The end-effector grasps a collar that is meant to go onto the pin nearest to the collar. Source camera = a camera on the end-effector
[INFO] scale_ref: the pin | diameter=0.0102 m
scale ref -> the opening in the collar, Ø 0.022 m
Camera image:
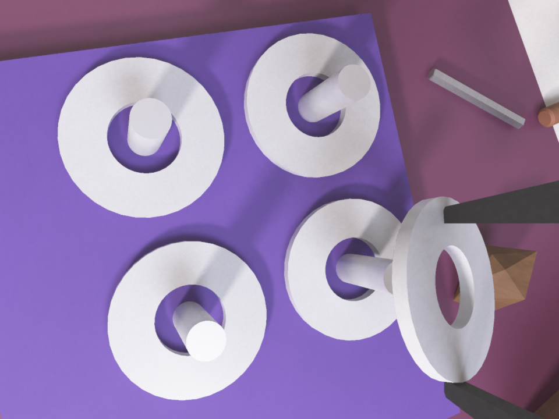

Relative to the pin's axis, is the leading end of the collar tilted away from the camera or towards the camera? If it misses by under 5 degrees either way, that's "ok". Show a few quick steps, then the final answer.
If it were straight, the collar would be seen about 37° from end-on
It's seen about 62° from end-on
Its back end leans 62 - 37 = 25° away from the camera, so its leading end points towards the camera
=> Towards
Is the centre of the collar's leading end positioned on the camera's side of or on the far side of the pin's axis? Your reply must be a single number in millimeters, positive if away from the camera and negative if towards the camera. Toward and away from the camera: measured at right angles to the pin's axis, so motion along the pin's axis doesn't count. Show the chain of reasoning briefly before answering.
Leading end at [441, 287], pin at [399, 278]
Gap along the axis ≈ 11.3 mm
Pushed straight on, it lands at [417, 282]
Its miss has a component of 18.9 px away from the camera
Scale that way ≈ 2.98 px/mm
Offset = 18.9 / 2.98 = 6.3 mm
=> 6.3
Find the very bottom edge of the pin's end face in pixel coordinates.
[395, 295]
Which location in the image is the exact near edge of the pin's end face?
[383, 275]
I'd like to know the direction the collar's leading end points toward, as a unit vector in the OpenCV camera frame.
[-0.70, 0.14, 0.70]
